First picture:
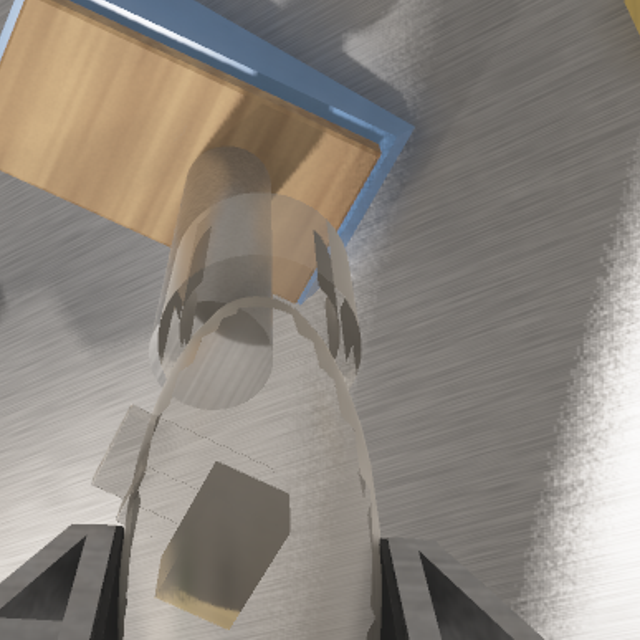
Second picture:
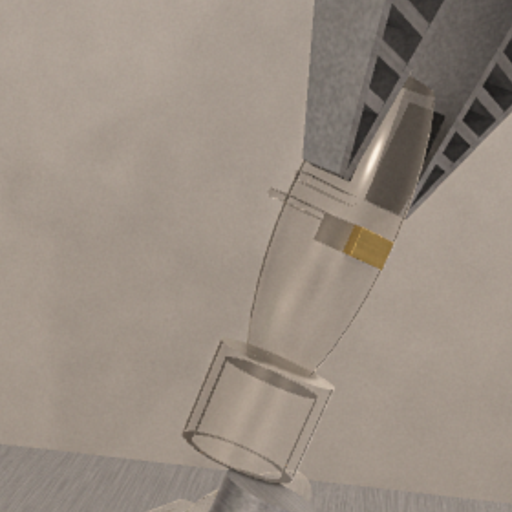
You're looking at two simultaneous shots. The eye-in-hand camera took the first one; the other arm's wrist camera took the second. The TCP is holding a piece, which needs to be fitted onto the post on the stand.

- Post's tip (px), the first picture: (210, 356)
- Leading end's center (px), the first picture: (261, 272)
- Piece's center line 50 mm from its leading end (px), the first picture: (251, 518)
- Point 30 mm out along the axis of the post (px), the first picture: (196, 496)
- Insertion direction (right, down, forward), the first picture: [0.10, -0.32, 0.94]
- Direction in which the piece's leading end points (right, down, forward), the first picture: [0.11, -0.31, 0.94]
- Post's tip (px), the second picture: (270, 491)
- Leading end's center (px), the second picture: (237, 456)
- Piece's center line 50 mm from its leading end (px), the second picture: (341, 217)
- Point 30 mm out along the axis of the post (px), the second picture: (340, 344)
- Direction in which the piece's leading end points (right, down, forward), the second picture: [-0.40, 0.88, 0.24]
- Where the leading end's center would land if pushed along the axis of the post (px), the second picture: (236, 458)
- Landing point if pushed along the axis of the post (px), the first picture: (261, 271)
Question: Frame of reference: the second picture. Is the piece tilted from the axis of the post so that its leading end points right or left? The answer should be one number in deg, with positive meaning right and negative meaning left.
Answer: 1
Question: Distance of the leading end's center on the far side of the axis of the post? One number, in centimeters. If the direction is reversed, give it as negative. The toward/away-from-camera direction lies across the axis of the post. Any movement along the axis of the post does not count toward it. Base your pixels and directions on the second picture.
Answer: 1.30
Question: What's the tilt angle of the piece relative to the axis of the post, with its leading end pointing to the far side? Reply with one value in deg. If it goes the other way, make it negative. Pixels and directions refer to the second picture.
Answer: 0
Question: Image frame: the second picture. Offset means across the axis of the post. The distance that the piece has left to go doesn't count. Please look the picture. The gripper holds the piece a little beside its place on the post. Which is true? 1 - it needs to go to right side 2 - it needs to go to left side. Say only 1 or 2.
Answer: 1
